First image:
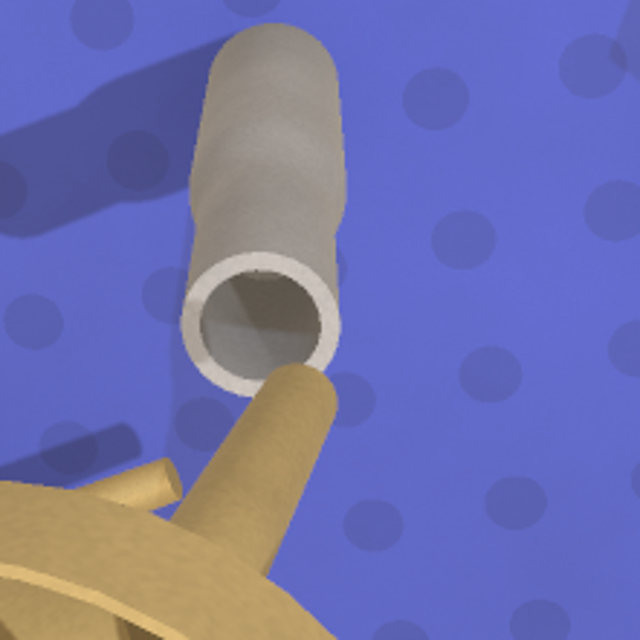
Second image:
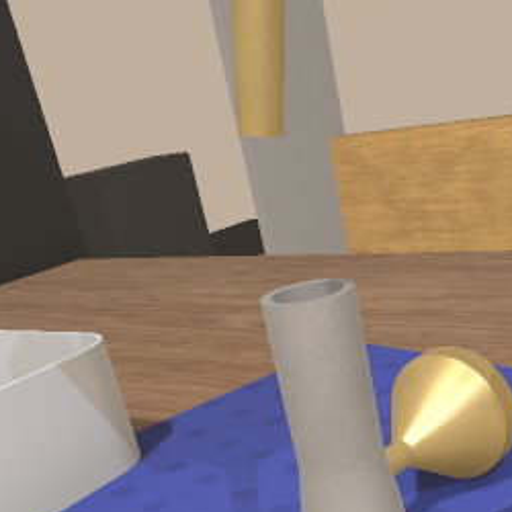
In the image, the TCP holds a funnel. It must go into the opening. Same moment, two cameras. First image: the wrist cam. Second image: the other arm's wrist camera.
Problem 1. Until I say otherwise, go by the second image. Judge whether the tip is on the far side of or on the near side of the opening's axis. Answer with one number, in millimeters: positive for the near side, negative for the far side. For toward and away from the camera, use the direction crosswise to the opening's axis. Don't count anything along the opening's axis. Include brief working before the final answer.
The second image: tip at (260,136), opening at (307,291)
The first image: tip at (299,400), opening at (260,326)
Let g be the gap along the axis, d the offset away from the second image's camera, and s the offset to the right in the second image
s ≈ -2.6 mm
In the second image it looks 28.1 mm out along the axis: 0.98 g + 0.22 d = 28.1
In the first image it looks 7.5 mm out along the axis: 0.39 g + 0.86 d - 0.33 s = 7.5
Solving: g = 30.0 mm, d = -5.9 mm
Answer: 5.9

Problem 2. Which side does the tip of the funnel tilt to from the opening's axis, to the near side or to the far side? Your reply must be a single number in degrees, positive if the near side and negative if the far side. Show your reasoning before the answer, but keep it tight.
If it were straight, the funnel would be seen about 87° from end-on
It's seen about 88° from end-on
Its rear end leans 88 - 87 = 1° to the far side, so its tip points to the near side
Answer: 1

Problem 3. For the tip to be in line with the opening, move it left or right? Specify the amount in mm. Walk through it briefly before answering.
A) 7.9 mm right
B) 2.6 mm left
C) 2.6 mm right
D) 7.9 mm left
Tip at (260,136), opening at (307,291)
Gap along the axis ≈ 30.1 mm
Pushed straight in, it lands at (295,301)
Its miss has a component of 13.1 px left
Scale that way ≈ 5.05 px/mm
Offset = 13.1 / 5.05 = 2.6 mm
Answer: C

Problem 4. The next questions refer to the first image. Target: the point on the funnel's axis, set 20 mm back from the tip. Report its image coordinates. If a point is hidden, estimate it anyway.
(257,476)

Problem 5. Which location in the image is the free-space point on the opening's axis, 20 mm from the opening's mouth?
(256,395)

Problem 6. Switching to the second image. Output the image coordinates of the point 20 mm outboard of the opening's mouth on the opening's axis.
(285,188)

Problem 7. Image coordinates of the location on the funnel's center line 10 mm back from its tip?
(259,73)

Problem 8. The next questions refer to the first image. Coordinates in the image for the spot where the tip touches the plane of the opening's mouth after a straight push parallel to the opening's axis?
(299,293)

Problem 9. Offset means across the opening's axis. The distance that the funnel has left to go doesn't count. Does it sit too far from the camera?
No.

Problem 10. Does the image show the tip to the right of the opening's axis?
Yes

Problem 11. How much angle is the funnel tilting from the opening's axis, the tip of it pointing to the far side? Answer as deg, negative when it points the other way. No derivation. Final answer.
3
